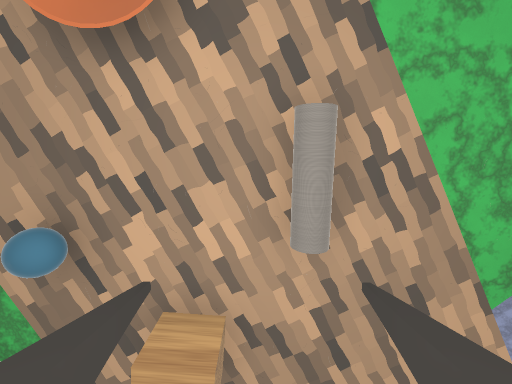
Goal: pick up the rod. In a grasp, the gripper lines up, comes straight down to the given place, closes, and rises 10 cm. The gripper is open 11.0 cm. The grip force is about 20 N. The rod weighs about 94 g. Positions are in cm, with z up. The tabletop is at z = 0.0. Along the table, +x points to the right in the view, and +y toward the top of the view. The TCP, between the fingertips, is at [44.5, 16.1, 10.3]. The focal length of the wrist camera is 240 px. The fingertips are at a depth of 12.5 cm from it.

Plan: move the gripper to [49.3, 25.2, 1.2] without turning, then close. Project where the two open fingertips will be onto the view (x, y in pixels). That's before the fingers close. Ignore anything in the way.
[247, 123] and [378, 123]

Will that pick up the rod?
Yes.
